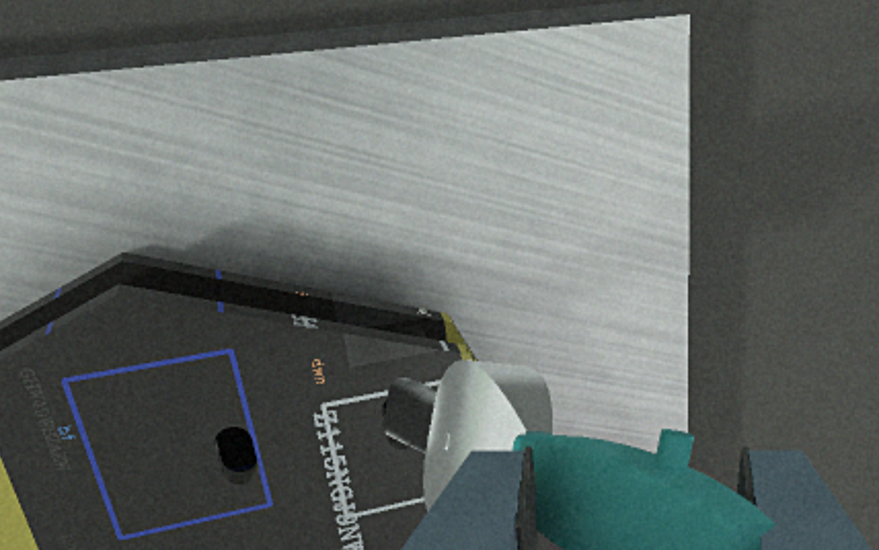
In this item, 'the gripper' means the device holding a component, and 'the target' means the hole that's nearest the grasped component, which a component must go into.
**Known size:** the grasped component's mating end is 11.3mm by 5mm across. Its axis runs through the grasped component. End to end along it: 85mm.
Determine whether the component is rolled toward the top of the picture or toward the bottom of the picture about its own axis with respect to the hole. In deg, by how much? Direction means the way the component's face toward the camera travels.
Up, 24 degrees
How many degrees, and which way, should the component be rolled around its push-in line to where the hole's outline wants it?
24° counterclockwise.
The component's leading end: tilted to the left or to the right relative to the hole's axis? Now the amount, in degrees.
Left, 23 degrees
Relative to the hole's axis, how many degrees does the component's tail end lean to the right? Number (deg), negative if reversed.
23
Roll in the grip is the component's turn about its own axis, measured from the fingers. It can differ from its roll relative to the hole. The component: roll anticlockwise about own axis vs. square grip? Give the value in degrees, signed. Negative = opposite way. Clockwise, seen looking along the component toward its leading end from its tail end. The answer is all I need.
-15
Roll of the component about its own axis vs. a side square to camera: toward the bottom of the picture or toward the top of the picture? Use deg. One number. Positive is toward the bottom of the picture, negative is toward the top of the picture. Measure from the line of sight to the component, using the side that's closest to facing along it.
18
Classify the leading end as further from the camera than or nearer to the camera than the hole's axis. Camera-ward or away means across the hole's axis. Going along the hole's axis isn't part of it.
Nearer
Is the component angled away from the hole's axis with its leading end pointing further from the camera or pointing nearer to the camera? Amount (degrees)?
Further, 6 degrees
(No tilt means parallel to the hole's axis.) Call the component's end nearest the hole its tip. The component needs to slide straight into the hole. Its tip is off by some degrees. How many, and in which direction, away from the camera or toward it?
6 degrees, away from the camera.
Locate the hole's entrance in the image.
(401, 421)
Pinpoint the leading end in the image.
(397, 406)
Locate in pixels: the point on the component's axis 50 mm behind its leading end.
(568, 483)
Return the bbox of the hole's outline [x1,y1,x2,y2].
[382, 393, 420, 449]
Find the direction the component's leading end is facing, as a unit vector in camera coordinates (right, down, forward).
[-0.67, -0.22, 0.71]
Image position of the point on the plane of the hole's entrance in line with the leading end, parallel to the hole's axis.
(386, 376)
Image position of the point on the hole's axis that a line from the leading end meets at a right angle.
(413, 453)
